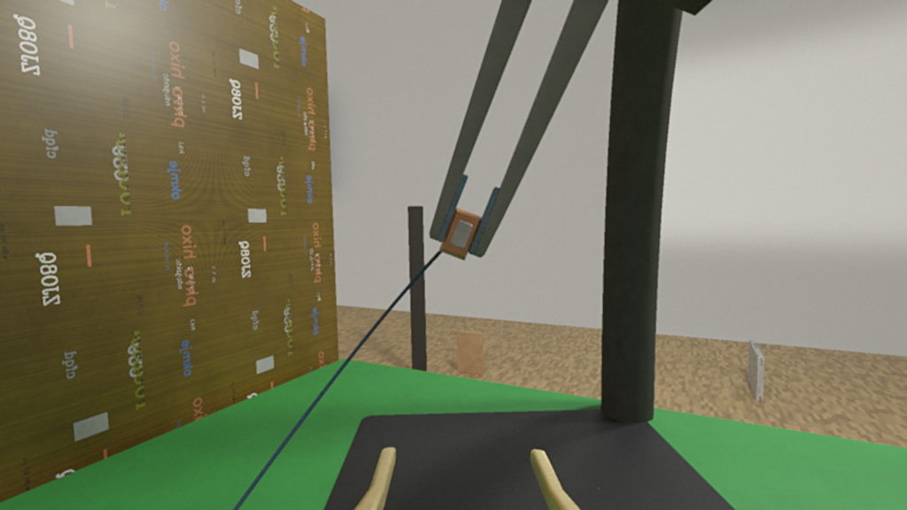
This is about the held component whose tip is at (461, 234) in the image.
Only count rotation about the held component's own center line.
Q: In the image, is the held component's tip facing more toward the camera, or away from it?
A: toward
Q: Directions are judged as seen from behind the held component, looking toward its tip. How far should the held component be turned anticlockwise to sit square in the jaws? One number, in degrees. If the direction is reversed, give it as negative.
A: 0
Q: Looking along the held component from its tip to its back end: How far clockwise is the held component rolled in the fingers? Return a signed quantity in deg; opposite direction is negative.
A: 0
